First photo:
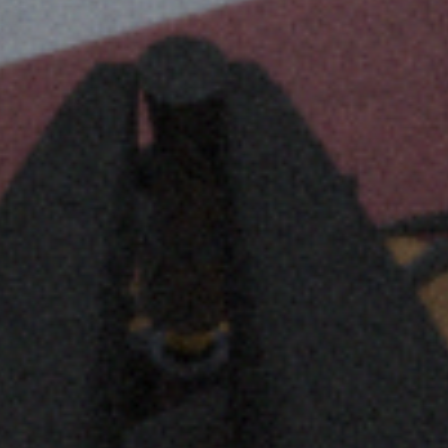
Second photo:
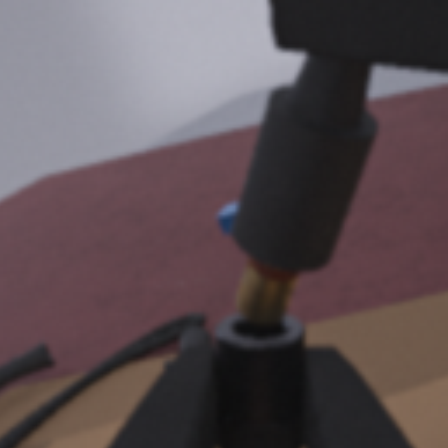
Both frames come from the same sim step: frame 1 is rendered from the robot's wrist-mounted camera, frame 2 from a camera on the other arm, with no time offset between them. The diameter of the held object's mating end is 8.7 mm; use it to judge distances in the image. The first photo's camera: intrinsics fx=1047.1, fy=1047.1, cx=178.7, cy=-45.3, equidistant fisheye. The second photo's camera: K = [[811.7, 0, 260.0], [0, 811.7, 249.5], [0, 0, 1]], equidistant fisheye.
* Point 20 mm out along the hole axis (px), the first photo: (188,257)
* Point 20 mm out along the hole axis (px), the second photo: (260,212)
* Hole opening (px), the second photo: (260,327)
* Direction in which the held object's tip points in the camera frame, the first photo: [0.02, 0.75, 0.67]
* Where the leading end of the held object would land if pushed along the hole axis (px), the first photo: (188,344)
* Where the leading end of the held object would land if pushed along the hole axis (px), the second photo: (260,327)
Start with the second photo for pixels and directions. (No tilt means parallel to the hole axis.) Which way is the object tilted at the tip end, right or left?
Left
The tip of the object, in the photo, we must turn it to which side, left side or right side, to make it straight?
right
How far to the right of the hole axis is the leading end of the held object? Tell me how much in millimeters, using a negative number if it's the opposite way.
0.0
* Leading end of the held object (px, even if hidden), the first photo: (188,330)
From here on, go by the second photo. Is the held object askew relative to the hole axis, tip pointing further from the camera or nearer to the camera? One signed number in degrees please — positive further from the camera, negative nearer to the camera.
15
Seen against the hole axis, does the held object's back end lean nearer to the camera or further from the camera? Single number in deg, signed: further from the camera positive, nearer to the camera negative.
-15
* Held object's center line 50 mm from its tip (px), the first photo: (184,164)
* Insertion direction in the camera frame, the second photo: [0.00, 0.95, 0.31]
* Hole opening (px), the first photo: (189,344)
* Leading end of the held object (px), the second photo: (260,308)
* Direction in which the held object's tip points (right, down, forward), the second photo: [-0.25, 0.81, 0.53]
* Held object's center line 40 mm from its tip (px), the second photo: (330,91)
